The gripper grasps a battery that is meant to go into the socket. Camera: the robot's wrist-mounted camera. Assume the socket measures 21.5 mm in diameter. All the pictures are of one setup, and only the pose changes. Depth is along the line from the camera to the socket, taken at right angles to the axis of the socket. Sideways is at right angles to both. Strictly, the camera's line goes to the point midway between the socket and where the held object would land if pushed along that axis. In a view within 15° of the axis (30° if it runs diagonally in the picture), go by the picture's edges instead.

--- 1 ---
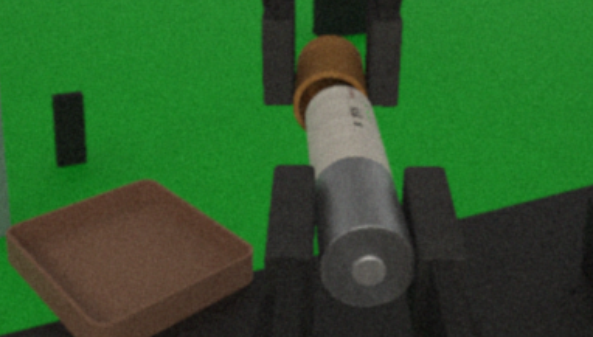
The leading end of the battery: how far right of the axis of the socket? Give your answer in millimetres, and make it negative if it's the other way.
3

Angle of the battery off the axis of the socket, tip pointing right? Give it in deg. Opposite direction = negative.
-4

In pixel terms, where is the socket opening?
(330, 106)

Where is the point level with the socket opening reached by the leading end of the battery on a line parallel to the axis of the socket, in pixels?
(338, 97)

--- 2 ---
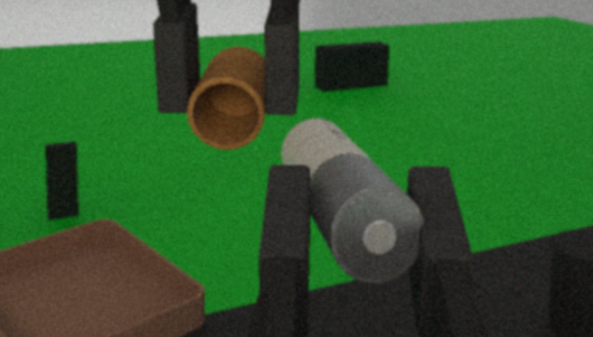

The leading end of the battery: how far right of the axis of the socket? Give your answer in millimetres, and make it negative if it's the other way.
30

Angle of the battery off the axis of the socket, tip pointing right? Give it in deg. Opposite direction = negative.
-10

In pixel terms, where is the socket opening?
(225, 114)

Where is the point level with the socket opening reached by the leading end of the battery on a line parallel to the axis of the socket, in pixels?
(315, 141)

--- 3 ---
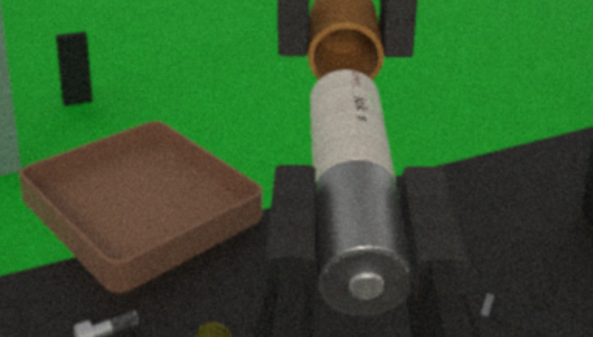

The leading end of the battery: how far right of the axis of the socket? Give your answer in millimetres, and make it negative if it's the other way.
-1

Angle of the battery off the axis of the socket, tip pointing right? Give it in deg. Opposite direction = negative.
-2

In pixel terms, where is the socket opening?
(345, 57)

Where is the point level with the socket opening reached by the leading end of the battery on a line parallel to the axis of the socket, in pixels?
(342, 68)

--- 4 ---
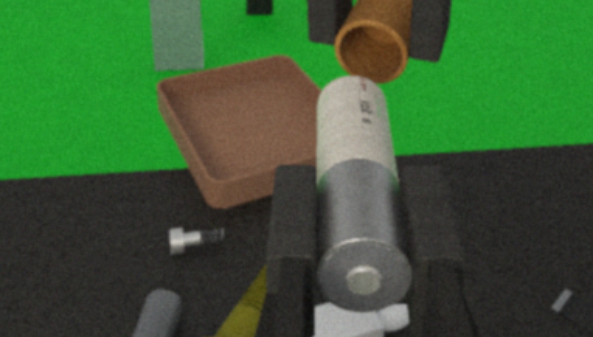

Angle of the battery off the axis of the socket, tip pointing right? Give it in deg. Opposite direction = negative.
-14

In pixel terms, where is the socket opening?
(370, 53)

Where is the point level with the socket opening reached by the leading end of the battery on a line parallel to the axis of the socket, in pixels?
(369, 65)

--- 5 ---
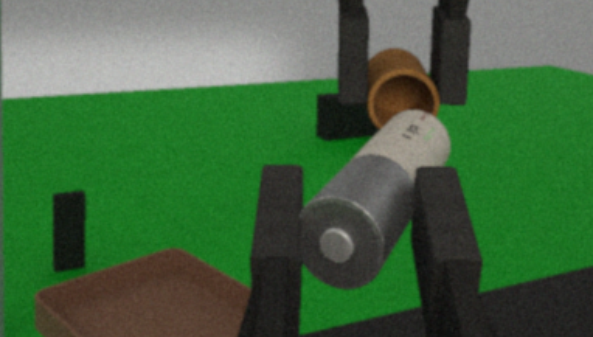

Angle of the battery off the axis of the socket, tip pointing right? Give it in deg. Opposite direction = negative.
20

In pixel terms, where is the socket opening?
(403, 104)

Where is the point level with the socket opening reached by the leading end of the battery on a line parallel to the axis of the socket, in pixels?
(405, 113)

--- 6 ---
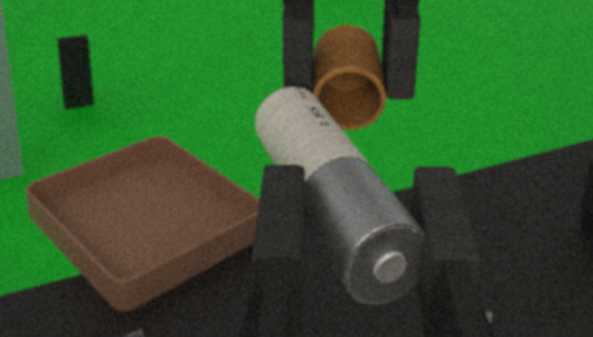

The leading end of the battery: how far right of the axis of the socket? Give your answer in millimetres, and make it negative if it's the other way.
-20

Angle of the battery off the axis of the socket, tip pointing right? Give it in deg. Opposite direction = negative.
-21

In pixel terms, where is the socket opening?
(349, 99)

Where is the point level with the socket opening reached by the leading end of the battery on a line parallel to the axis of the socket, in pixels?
(291, 80)

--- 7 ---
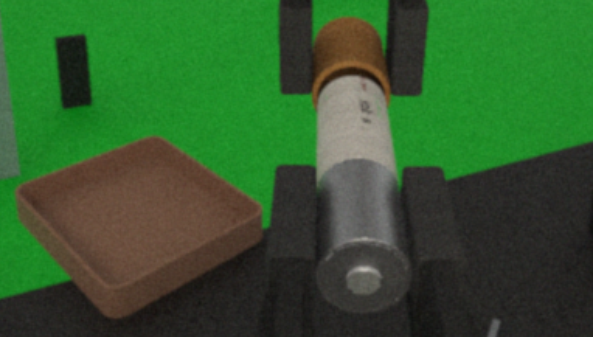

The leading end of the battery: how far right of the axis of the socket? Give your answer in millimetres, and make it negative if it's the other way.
0

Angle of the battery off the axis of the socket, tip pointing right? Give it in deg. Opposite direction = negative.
0

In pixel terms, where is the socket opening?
(351, 96)

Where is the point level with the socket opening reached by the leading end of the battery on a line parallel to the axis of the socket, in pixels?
(351, 96)

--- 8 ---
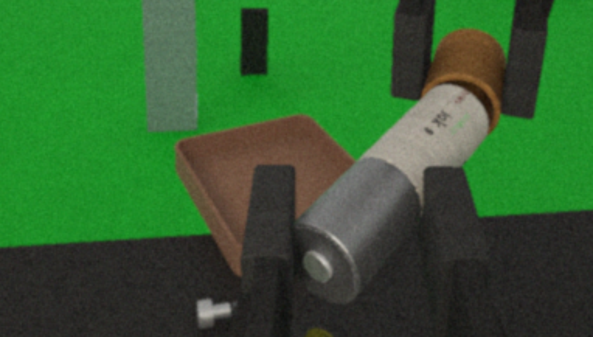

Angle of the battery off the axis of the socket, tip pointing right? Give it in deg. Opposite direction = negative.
18

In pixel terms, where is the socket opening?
(459, 109)

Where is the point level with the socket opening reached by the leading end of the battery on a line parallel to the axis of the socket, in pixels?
(459, 96)
